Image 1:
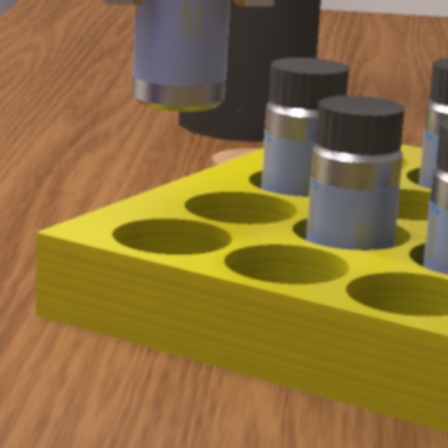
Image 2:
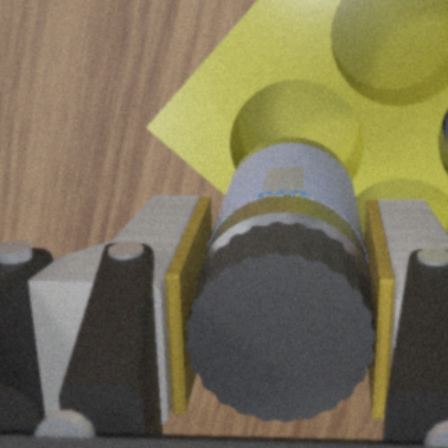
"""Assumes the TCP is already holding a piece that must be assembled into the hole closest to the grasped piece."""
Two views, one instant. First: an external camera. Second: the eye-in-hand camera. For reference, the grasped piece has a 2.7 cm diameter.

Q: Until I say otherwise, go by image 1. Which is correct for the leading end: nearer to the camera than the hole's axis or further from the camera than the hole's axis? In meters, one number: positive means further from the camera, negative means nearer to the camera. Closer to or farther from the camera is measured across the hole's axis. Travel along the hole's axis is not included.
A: 0.0001
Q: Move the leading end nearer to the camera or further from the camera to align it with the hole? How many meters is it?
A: Nearer, 0.0001 m
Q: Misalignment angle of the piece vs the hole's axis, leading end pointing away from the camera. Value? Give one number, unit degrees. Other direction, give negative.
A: -1
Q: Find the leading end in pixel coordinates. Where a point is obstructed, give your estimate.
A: (177, 102)
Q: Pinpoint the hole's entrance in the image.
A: (172, 236)
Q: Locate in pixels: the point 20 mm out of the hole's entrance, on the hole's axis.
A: (174, 171)
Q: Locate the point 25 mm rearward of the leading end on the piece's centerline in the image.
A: (181, 16)
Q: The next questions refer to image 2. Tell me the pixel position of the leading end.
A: (292, 195)
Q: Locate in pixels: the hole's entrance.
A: (296, 146)
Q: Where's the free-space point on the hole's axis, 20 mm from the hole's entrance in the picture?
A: (294, 168)
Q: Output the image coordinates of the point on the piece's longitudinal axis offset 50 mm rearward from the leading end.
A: (283, 296)
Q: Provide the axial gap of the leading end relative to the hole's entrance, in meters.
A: 0.0406 m
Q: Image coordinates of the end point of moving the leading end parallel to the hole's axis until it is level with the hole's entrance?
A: (296, 146)
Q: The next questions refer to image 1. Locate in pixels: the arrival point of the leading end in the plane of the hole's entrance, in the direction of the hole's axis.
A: (172, 236)
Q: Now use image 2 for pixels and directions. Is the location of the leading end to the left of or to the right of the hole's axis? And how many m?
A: 0.0000 m
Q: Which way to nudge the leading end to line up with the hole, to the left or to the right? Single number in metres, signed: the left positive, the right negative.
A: 0.0000
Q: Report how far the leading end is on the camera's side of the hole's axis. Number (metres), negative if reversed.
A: 0.0001
